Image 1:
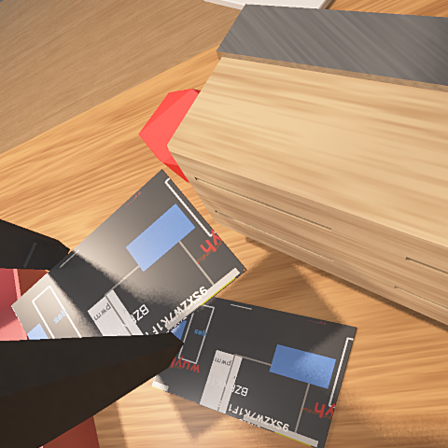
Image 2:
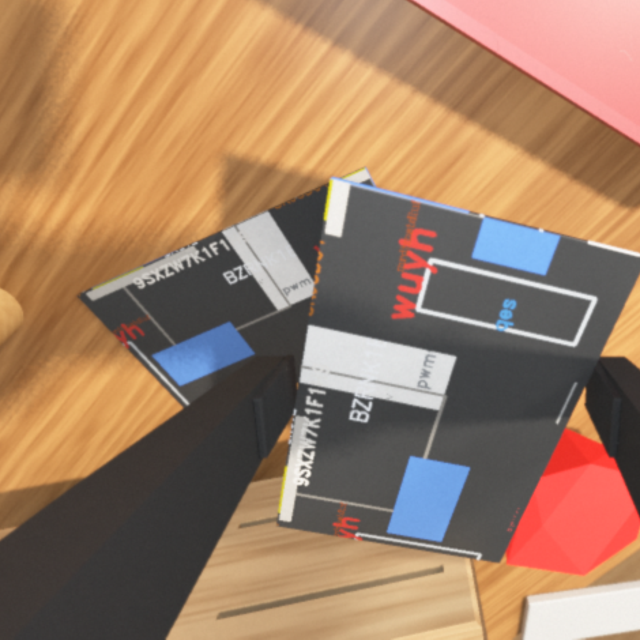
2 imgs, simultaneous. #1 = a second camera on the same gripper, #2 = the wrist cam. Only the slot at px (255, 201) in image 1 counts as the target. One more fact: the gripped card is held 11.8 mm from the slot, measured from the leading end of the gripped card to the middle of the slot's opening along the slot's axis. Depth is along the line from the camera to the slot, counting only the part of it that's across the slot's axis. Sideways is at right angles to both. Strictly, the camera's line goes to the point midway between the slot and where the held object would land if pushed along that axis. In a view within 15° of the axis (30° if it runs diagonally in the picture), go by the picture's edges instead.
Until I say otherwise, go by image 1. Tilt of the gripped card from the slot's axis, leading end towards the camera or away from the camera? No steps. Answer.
towards
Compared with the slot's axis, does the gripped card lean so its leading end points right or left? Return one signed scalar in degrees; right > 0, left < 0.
18
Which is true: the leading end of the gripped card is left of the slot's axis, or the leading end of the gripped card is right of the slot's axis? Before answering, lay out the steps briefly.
Leading end at (202, 216), slot at (255, 201)
Gap along the axis ≈ 11.8 mm
Pushed straight in, it lands at (219, 189)
Its miss has a component of 37.4 px left
Scale that way ≈ 2.81 px/mm
Offset = 37.4 / 2.81 = 13.3 mm
Answer: left
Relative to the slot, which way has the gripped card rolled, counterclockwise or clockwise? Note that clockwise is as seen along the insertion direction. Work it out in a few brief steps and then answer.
Across its leading end, its midline runs from (164, 171) to (244, 266)
Matched to the slot, that would run from (168, 177) to (242, 262)
So it's rolled about 9° clockwise
Answer: clockwise
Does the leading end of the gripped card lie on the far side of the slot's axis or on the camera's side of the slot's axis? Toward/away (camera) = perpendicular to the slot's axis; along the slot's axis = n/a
far side
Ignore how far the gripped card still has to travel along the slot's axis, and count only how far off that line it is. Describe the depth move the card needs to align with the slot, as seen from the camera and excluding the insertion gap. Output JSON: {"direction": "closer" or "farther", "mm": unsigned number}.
{"direction": "closer", "mm": 9.5}
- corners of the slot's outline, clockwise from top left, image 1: (194, 177), (330, 228), (330, 231), (196, 180)
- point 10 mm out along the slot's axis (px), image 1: (240, 226)
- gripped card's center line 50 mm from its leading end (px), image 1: (103, 301)
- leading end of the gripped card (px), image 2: (391, 544)
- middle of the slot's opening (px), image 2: (332, 591)
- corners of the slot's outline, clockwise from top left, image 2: (219, 611), (441, 564), (442, 572), (217, 619)
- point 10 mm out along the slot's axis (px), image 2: (323, 567)
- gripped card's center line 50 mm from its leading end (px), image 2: (442, 384)
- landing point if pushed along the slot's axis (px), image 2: (398, 573)
